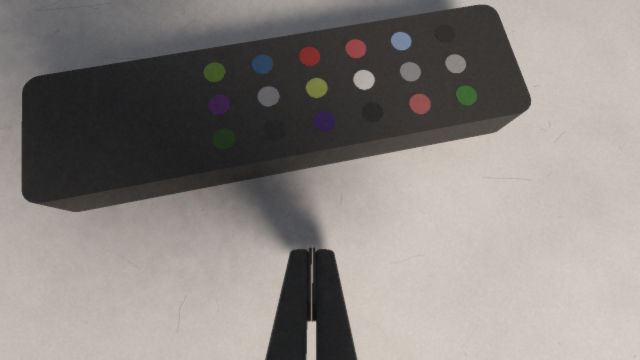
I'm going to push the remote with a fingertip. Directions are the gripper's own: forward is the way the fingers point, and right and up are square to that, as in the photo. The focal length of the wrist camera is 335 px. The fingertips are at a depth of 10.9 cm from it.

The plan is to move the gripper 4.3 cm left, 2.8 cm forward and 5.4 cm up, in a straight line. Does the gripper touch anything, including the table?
Yes

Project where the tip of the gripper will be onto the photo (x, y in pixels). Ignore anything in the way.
(185, 70)

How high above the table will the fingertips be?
1.6 cm

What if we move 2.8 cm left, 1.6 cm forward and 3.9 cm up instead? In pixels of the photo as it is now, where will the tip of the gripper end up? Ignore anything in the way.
(226, 124)
